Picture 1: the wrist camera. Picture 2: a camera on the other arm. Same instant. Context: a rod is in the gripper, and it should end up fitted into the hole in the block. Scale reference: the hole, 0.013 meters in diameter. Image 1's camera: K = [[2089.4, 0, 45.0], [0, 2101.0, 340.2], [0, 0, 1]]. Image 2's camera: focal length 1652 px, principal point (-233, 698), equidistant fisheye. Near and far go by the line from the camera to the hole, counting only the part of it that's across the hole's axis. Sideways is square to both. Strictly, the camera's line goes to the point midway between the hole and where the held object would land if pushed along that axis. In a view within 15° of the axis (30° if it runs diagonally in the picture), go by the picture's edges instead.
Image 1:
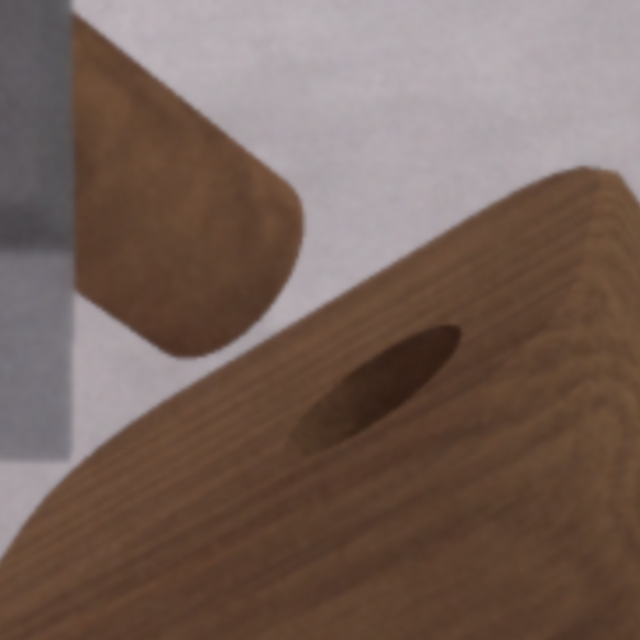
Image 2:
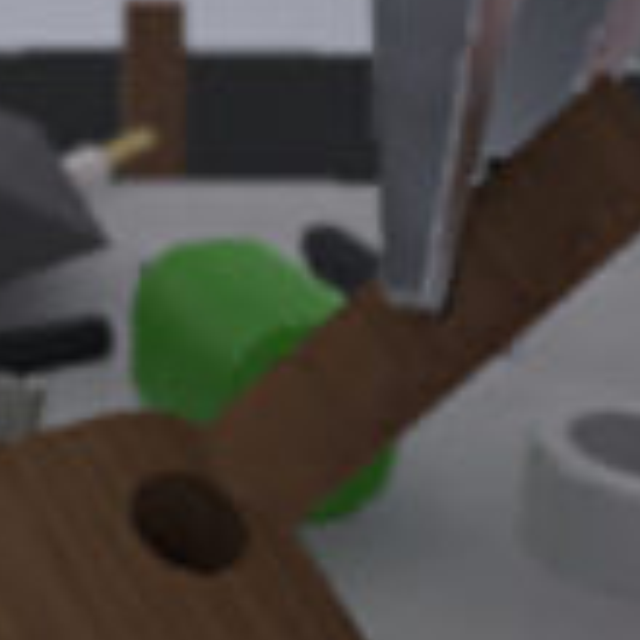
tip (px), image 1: (221, 265)
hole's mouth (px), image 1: (371, 390)
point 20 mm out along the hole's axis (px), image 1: (178, 126)
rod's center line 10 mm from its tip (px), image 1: (110, 182)
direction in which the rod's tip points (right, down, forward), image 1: [0.70, 0.46, 0.55]
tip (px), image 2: (250, 475)
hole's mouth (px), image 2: (190, 521)
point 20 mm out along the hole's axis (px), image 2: (265, 395)
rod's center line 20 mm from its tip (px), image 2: (405, 342)
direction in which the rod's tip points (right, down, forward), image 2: [-0.60, 0.55, 0.58]
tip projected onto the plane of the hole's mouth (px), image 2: (206, 544)
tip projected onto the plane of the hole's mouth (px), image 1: (331, 414)
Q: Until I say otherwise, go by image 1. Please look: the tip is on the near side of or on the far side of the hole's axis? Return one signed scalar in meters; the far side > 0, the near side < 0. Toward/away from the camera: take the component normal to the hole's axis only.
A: +0.0011
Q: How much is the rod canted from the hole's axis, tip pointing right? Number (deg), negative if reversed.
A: +13
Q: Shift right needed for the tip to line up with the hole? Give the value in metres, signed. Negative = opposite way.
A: +0.0028
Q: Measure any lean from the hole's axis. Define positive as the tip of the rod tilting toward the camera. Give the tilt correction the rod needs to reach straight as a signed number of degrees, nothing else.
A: 28
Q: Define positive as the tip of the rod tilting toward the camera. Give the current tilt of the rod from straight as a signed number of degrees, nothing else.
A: -28
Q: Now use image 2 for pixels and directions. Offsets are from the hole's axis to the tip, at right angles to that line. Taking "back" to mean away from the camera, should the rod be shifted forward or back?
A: back
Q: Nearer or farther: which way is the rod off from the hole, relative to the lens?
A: Nearer
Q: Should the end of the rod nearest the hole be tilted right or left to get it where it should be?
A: right
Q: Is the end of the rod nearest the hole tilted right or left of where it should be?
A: left
